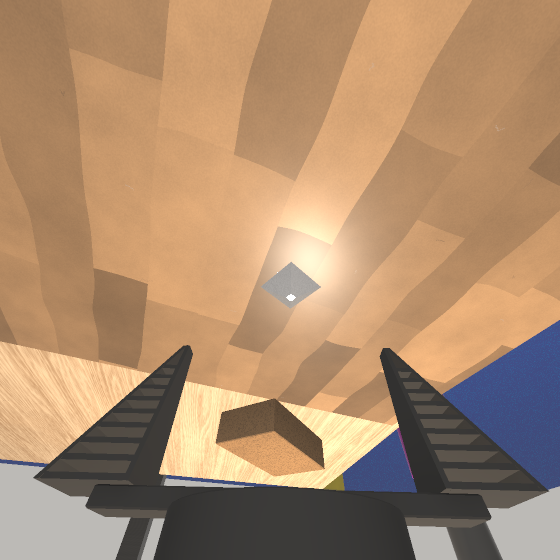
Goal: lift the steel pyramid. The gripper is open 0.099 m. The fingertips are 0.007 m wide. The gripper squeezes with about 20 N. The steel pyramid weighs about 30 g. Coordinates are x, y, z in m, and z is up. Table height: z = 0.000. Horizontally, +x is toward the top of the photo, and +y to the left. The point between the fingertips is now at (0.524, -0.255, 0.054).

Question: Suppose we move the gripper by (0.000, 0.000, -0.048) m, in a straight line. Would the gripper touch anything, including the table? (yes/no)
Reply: no
